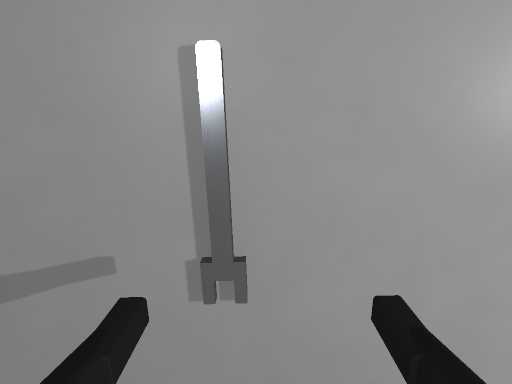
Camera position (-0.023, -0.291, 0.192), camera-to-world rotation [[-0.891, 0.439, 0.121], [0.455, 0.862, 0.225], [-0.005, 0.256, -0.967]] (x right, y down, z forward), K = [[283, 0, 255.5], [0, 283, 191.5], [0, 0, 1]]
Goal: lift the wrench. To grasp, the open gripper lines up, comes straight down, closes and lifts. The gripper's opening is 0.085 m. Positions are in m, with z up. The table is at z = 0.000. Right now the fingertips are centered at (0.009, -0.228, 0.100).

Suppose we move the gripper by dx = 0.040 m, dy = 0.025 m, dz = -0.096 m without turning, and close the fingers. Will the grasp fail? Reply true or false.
false
